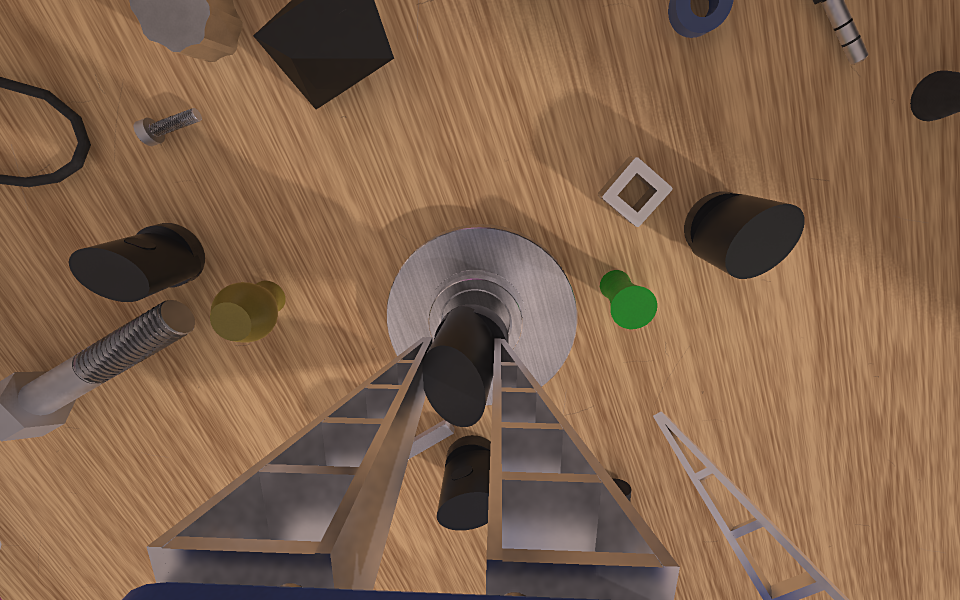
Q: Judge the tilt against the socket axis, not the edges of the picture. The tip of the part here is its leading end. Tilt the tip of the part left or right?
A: Left
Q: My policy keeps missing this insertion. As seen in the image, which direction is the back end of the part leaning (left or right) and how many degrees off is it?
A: Left, 6 degrees
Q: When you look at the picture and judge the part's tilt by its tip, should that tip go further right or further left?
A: The tip should go further left.
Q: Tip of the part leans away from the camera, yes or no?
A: No
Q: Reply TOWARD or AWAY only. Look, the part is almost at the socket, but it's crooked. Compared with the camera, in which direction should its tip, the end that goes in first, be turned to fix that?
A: AWAY
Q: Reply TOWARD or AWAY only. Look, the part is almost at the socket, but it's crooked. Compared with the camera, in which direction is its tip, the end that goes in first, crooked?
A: TOWARD
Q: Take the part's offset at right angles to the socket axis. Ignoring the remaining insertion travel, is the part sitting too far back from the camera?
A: No.
